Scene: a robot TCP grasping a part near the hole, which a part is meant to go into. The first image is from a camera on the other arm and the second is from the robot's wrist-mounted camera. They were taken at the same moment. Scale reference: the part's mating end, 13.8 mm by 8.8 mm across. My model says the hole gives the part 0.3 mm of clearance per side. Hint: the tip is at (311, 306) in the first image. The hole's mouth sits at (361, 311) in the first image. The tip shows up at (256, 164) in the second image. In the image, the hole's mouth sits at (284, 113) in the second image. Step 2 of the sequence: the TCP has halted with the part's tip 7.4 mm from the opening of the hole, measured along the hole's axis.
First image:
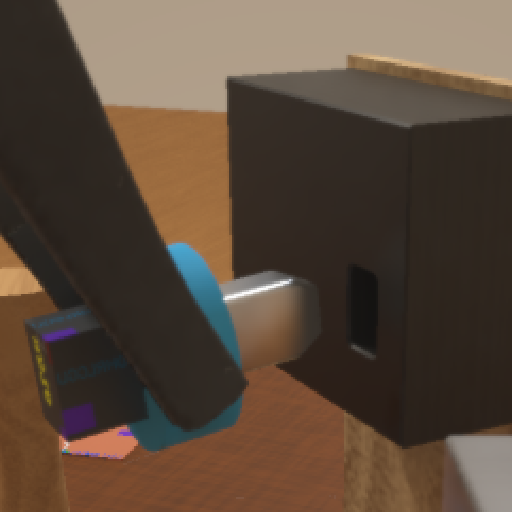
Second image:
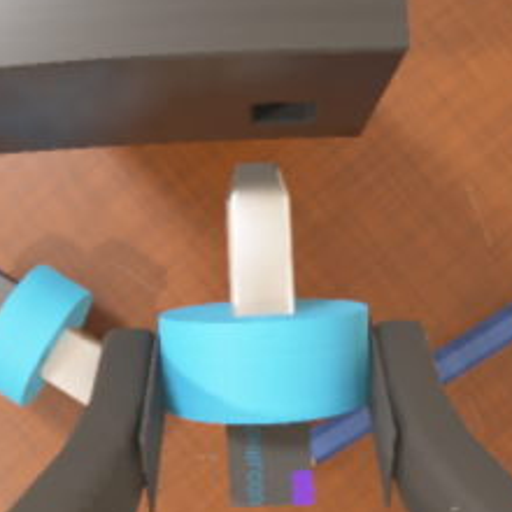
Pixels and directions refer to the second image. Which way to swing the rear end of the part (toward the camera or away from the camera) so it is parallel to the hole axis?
Toward

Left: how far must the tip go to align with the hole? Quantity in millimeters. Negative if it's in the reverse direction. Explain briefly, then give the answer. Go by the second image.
Tip at (256, 164), hole at (284, 113)
Gap along the axis ≈ 7.4 mm
Pushed straight in, it lands at (254, 113)
Its miss has a component of 29.8 px left
Scale that way ≈ 6.97 px/mm
Offset = 29.8 / 6.97 = 4.3 mm
So: -4.3

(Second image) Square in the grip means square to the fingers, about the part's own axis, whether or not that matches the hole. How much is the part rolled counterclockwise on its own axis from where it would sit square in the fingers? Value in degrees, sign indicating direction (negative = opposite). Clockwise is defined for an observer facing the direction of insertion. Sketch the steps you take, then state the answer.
Across its tip, its midline runs from (236, 165) to (275, 163)
Square in the fingers, that would run from (236, 165) to (275, 163)
So it's rolled about 0°
So: 0
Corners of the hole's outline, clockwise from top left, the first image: (348, 263), (376, 276), (375, 358), (347, 343)
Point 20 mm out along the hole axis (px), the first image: (256, 329)
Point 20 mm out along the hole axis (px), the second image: (289, 251)
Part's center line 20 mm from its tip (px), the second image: (262, 304)
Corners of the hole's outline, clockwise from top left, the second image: (251, 104), (319, 102), (313, 122), (252, 124)
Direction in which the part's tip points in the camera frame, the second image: [-0.05, -0.99, -0.15]
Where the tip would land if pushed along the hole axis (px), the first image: (349, 300)

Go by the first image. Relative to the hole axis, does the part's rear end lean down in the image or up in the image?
Down

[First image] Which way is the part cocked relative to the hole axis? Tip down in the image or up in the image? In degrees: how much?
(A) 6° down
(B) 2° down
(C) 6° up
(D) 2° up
C
